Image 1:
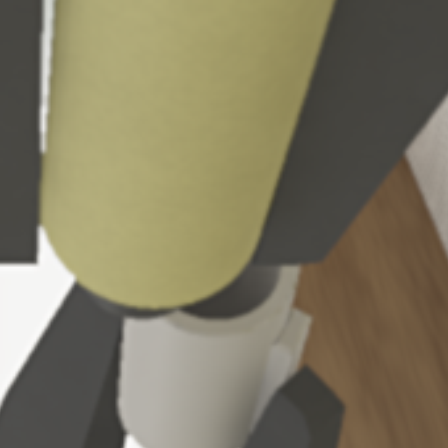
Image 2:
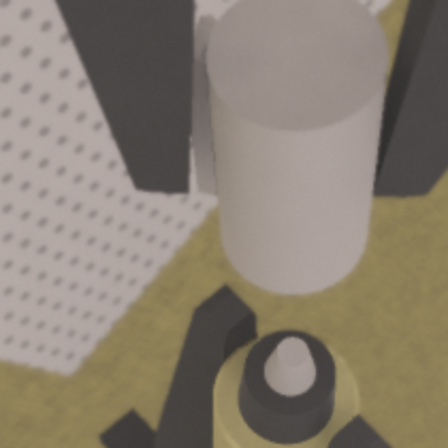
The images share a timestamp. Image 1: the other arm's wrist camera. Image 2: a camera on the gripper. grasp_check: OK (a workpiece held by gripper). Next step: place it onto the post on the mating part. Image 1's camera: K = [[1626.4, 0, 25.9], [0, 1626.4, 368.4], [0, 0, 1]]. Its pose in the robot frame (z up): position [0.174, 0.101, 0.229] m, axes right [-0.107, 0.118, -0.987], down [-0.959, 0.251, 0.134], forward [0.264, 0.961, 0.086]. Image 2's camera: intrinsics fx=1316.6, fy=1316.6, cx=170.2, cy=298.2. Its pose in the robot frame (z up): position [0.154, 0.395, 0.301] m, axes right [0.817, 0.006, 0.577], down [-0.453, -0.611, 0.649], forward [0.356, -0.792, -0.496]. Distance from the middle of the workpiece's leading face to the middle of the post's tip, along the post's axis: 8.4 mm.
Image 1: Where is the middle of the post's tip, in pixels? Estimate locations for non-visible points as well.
(133, 295)
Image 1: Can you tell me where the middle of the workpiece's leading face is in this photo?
(214, 261)
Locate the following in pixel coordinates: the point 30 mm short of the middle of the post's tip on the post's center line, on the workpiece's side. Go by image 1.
(111, 412)
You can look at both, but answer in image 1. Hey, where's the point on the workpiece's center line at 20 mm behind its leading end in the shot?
(200, 344)
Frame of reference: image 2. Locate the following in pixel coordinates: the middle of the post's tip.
(292, 352)
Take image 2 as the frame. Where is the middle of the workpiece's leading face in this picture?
(293, 230)
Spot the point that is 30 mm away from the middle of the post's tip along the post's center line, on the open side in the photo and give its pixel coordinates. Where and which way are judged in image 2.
(308, 244)
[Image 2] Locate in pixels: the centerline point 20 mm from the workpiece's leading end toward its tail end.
(295, 143)
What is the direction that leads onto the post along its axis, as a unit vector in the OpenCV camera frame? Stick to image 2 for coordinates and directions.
[0.03, 0.42, 0.91]
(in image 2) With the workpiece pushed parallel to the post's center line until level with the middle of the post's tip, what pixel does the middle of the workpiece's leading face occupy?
(290, 259)
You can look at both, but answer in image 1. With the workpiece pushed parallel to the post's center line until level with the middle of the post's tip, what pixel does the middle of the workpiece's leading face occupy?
(225, 222)
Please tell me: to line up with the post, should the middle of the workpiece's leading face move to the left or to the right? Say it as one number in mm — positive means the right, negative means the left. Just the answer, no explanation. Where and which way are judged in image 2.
2
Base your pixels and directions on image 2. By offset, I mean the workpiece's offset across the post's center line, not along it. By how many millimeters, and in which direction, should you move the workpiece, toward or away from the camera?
13 mm toward the camera
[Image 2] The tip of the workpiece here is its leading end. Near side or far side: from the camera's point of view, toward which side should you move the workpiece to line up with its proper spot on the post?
Near side
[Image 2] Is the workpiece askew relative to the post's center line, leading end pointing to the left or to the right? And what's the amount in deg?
3° right
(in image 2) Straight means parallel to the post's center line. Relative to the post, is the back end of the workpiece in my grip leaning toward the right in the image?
No
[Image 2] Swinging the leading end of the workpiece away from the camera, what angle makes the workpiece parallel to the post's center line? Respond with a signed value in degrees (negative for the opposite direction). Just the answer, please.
1
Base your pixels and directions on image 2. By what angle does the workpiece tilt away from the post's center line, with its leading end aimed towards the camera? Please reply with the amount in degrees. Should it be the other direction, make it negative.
1
